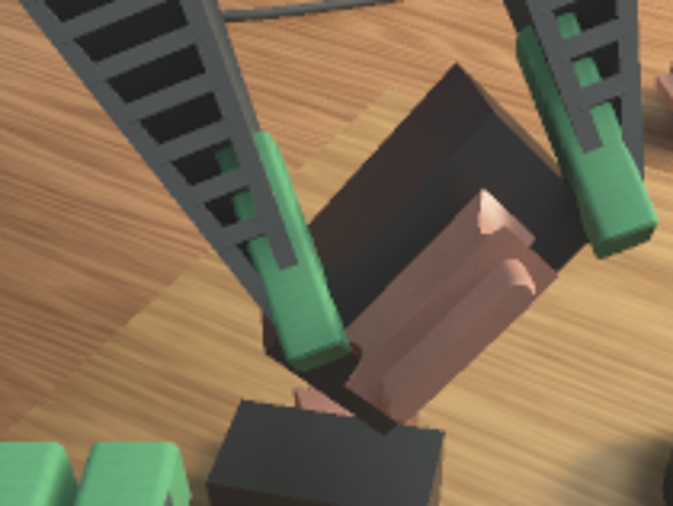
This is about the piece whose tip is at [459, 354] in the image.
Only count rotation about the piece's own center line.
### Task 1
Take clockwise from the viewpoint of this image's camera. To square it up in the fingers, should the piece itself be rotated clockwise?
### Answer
yes
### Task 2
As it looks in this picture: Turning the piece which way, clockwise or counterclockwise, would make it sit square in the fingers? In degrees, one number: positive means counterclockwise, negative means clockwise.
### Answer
-27
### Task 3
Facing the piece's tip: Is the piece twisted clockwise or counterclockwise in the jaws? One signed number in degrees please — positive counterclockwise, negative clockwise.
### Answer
27
